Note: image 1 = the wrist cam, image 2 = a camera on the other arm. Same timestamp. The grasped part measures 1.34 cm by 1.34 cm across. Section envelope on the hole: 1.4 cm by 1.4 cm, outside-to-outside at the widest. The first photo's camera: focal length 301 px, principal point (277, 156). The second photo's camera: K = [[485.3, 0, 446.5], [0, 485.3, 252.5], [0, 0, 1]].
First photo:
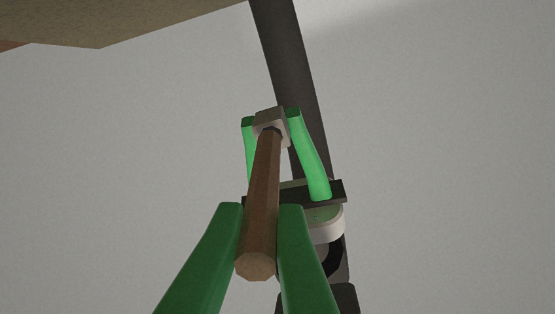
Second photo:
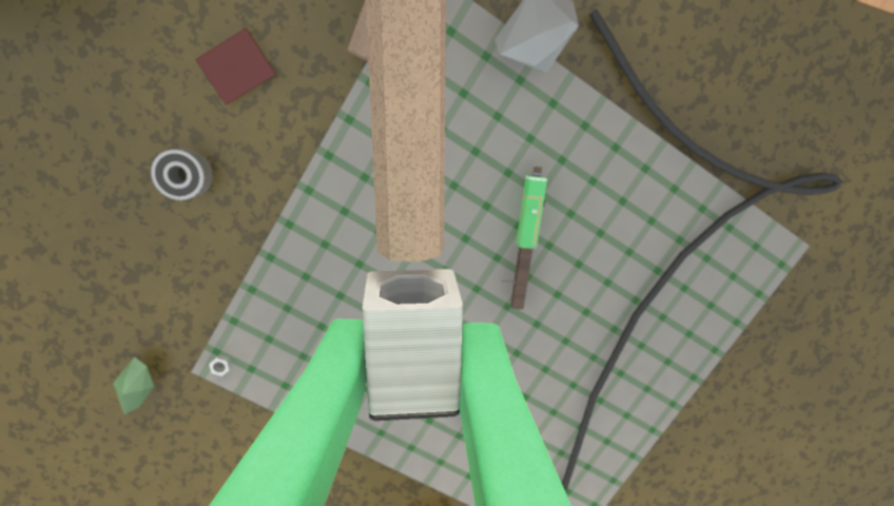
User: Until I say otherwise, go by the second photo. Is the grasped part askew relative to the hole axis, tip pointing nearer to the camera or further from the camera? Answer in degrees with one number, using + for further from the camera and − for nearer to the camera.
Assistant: 0
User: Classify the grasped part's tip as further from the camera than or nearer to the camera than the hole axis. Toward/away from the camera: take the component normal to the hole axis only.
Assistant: Further
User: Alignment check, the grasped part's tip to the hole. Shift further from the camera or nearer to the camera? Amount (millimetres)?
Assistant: 1.7 mm nearer
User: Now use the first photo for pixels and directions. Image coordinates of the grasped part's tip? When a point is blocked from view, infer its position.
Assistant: (269, 140)
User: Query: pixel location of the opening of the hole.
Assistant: (271, 137)
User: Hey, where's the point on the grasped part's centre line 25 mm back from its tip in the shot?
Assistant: (267, 160)
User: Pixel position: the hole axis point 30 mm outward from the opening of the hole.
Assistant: (268, 160)
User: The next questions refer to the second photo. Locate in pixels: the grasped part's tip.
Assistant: (411, 249)
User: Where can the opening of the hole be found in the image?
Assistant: (411, 288)
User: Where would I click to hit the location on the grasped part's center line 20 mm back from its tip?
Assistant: (409, 156)
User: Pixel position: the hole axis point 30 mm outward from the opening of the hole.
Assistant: (409, 149)
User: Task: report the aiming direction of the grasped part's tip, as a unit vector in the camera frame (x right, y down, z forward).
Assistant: [-0.01, 0.94, 0.35]
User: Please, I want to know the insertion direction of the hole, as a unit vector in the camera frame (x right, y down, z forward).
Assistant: [-0.01, 0.94, 0.35]
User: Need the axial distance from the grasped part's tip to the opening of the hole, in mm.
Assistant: 8.3
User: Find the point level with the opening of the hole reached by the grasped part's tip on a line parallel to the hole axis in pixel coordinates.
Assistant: (411, 284)
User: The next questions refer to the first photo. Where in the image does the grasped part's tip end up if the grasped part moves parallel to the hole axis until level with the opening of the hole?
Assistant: (270, 134)
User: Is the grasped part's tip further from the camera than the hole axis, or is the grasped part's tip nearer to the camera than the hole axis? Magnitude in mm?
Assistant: 1.6 mm nearer
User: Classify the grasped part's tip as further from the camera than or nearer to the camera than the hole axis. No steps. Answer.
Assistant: Nearer
